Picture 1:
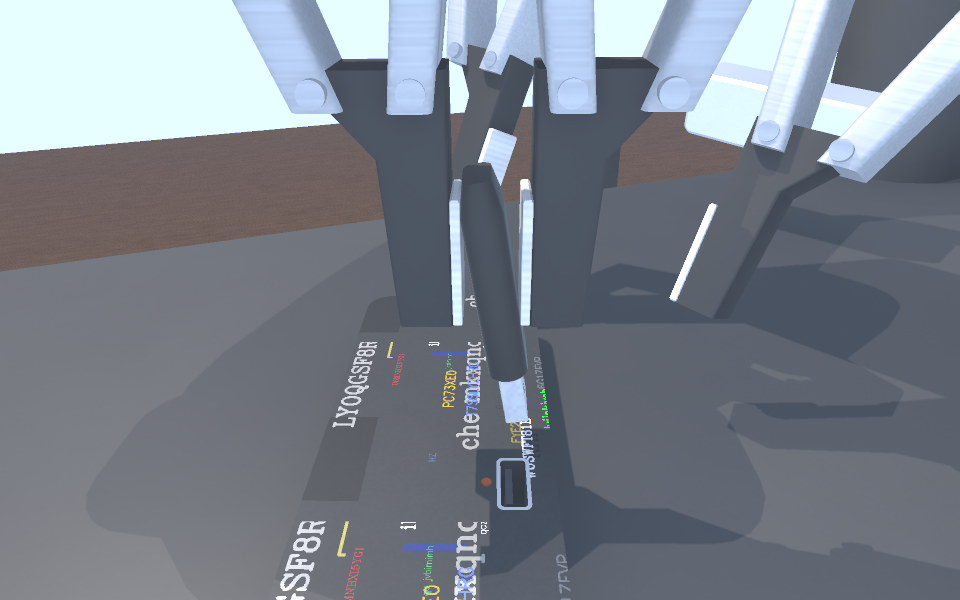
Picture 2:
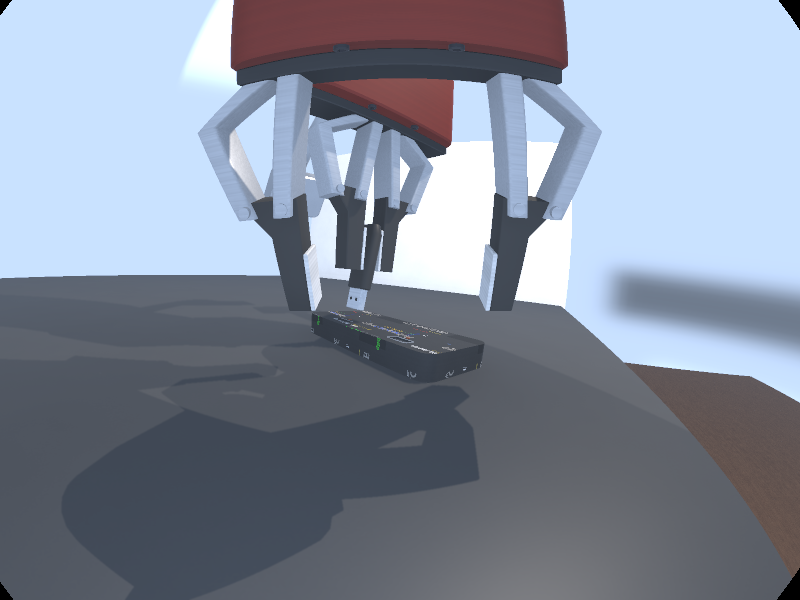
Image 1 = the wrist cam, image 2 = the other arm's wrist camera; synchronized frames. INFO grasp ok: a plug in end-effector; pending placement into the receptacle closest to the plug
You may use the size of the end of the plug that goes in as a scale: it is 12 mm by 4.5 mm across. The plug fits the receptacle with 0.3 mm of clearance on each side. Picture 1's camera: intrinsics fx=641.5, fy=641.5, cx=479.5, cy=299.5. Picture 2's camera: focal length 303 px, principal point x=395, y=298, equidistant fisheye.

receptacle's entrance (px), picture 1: x=513, y=482
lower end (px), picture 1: x=516, y=404
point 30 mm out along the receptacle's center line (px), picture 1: x=516, y=356
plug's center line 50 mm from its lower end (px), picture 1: x=477, y=176
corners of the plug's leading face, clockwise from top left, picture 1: x=505, y=388, x=525, y=386, x=528, y=421, x=506, y=424
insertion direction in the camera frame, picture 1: [0.01, 0.88, 0.47]
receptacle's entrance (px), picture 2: x=342, y=320
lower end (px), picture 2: x=354, y=308
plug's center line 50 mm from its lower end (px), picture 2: x=372, y=226
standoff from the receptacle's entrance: 9.2 mm
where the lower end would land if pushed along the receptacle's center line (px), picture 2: x=353, y=324
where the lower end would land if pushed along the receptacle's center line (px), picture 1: x=515, y=438
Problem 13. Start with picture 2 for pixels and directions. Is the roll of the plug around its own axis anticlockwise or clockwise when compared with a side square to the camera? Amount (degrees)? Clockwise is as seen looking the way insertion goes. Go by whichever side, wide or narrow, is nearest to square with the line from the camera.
anticlockwise, 36°
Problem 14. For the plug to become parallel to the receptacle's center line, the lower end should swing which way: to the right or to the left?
right
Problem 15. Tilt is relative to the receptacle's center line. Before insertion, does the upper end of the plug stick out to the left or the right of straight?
right
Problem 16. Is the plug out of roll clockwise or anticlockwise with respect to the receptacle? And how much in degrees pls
0°
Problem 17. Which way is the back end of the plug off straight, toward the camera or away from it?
Away from the camera, by 5°.
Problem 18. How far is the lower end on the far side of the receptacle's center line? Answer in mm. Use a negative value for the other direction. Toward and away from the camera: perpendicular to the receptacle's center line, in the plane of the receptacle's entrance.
-11.4
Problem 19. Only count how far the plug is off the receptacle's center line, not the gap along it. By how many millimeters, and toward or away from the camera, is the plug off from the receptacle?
11.4 mm toward the camera.
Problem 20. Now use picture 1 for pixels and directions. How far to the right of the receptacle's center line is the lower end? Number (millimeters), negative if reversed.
0.2
